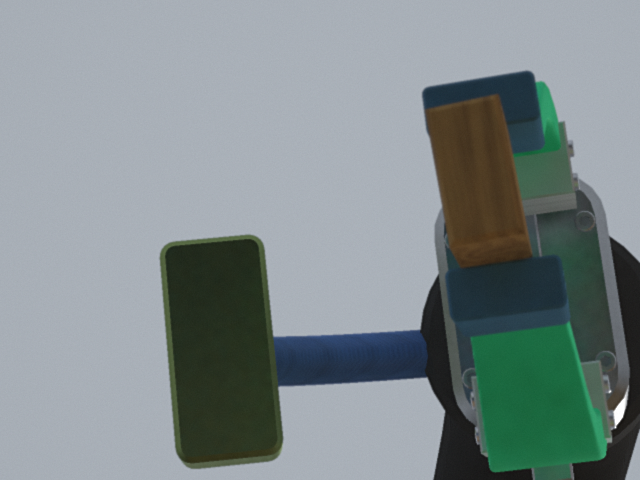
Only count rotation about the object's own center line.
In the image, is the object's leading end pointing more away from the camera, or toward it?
toward

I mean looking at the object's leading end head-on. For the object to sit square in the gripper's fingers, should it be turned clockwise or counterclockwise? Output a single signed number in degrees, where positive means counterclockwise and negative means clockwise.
-3

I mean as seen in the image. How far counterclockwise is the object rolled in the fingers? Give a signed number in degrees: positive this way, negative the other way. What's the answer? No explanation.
3
